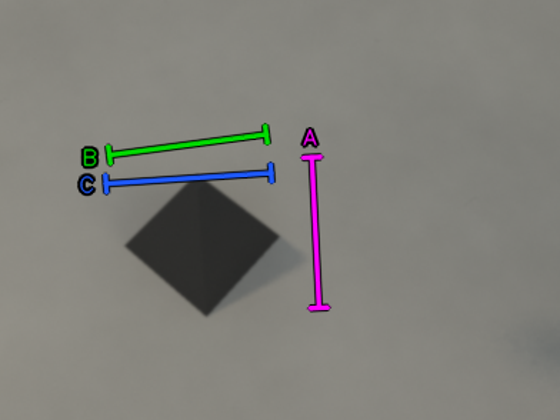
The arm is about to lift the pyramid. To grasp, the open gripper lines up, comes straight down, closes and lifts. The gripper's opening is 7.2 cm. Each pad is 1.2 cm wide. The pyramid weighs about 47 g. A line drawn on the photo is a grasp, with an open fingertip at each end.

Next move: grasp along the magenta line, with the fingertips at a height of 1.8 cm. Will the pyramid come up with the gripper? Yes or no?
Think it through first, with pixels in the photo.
Open fingertips: [319, 307] and [311, 157]
Way in: clear.
Between the pads: nothing. They close 1.8 cm to the side of it.
Answer: No
